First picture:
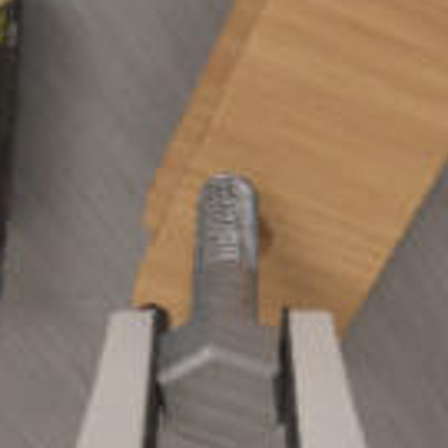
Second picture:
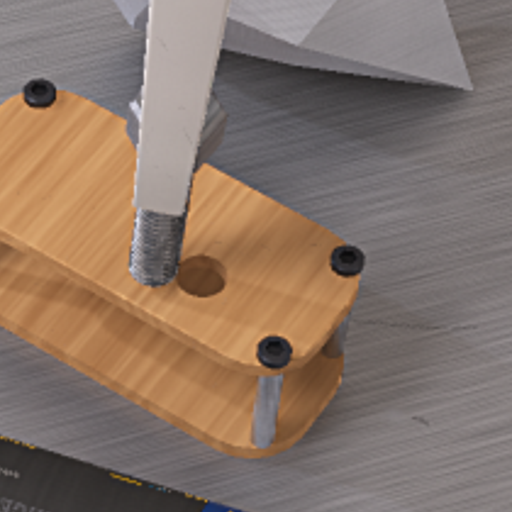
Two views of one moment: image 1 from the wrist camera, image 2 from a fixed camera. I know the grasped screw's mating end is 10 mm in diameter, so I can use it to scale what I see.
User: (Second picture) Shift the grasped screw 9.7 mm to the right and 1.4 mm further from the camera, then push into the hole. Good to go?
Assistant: No. Tilt the grasped screw's back end 3° to the left, pivoting on its tip. Then make that move, and push it straight in.
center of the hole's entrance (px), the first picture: x=242, y=237
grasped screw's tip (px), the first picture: x=228, y=197
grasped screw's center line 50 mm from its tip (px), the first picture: x=220, y=402
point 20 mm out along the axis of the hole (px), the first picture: x=244, y=302
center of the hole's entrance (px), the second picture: x=201, y=276
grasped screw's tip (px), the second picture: x=153, y=268
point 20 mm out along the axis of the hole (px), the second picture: x=208, y=212
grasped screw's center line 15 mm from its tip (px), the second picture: x=160, y=222
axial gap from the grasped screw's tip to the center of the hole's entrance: 3.0 mm
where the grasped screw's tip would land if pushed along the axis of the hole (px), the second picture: x=152, y=277
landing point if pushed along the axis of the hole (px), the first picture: x=228, y=188

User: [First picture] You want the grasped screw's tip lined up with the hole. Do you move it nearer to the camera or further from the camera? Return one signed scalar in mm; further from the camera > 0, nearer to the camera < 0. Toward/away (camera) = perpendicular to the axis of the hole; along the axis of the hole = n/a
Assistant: 9.5

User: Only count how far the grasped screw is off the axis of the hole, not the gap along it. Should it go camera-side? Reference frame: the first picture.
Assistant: No.
